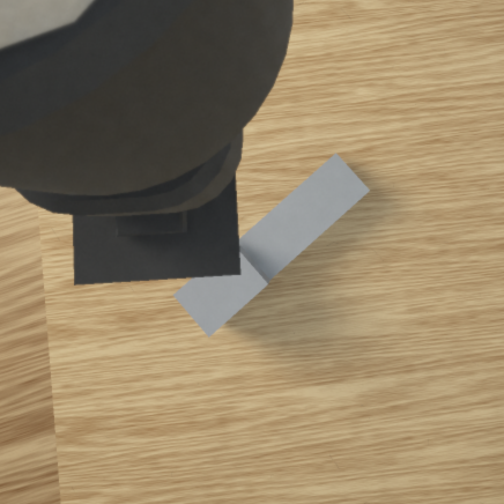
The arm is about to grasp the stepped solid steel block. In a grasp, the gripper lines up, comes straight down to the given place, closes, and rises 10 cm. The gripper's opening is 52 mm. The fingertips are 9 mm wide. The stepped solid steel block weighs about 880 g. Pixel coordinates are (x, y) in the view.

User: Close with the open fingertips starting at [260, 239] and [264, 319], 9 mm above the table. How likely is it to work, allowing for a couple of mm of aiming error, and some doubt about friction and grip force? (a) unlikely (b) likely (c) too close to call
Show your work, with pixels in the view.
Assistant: Way in: a finger hits the stepped solid steel block at [252, 239].
Answer: a
